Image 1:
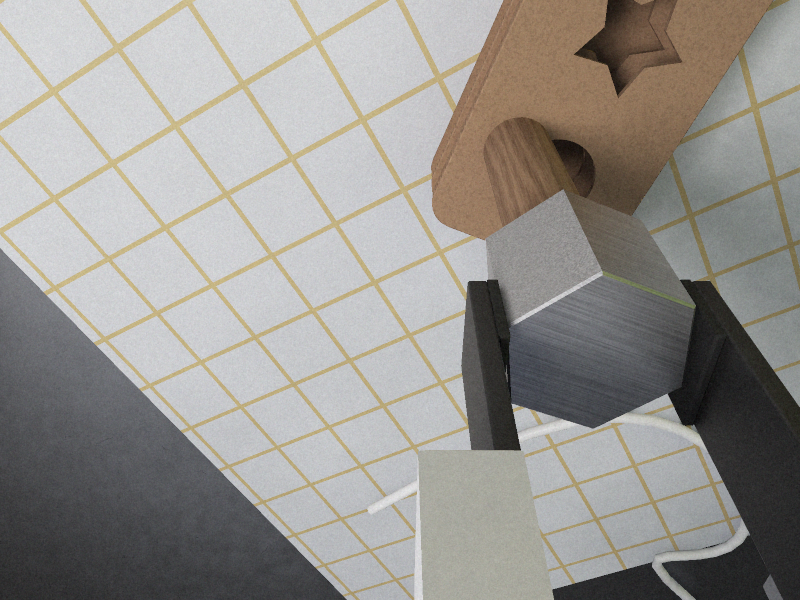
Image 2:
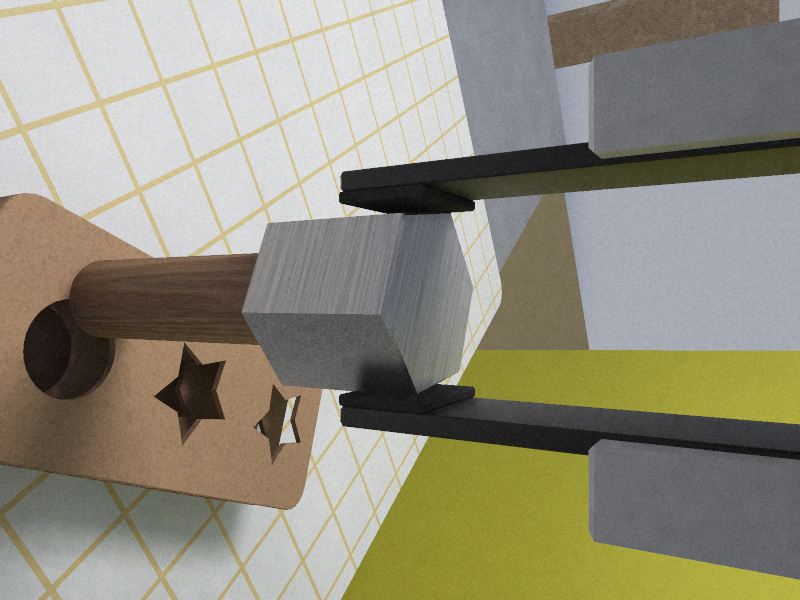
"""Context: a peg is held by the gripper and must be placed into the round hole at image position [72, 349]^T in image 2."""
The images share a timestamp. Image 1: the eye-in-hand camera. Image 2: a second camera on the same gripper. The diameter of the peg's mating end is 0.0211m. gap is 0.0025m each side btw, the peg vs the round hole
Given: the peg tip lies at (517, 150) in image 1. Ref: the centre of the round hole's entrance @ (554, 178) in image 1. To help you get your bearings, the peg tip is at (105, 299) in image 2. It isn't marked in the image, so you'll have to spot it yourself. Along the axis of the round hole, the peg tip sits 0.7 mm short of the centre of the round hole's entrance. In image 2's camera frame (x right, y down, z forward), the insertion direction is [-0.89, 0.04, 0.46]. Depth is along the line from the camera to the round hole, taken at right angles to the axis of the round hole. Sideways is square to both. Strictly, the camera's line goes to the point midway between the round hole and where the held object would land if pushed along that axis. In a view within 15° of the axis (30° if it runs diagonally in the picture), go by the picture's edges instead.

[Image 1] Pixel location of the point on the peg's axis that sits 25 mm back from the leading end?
(530, 184)
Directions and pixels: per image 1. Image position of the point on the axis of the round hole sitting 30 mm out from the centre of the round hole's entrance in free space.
(572, 220)
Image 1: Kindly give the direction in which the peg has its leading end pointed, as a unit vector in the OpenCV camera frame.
[0.00, -0.58, 0.82]
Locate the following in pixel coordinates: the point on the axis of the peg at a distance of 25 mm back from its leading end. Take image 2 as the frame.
(169, 299)
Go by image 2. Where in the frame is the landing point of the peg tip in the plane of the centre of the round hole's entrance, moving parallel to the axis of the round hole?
(103, 299)
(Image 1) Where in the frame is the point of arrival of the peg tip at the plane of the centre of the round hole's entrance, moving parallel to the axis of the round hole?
(516, 149)
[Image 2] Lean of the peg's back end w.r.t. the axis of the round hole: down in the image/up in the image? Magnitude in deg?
2 degrees down
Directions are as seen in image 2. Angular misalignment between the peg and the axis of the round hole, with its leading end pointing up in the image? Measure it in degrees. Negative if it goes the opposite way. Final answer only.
2
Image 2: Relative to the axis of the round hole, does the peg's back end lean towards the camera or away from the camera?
towards
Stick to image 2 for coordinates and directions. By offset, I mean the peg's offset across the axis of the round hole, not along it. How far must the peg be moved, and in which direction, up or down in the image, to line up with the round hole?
13.1 mm down
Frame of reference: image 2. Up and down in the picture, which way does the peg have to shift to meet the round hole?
Down
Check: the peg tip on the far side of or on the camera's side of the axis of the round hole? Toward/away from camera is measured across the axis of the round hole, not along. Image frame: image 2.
far side
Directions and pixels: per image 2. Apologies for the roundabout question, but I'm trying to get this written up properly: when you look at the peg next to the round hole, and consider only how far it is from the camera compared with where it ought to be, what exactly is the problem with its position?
It's too far from the camera
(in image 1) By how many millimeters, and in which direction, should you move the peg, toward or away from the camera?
14.4 mm away from the camera
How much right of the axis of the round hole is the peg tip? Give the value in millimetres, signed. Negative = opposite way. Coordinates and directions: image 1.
-7.4
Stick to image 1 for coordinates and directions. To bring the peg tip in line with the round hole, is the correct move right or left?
right
